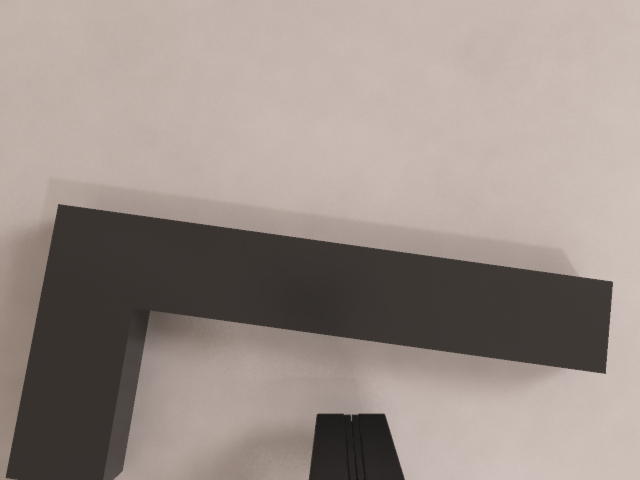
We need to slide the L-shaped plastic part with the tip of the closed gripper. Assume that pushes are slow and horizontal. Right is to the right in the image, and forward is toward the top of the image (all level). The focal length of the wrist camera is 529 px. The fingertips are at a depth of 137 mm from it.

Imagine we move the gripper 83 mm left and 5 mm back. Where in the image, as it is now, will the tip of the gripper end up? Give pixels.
(24, 453)

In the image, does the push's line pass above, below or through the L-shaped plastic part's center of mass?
Below it

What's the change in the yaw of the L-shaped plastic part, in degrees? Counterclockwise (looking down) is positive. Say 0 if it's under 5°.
-12

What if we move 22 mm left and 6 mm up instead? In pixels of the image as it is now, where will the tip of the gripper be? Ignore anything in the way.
(262, 437)

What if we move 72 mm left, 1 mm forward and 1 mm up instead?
(69, 431)

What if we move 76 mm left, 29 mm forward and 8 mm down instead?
(71, 315)
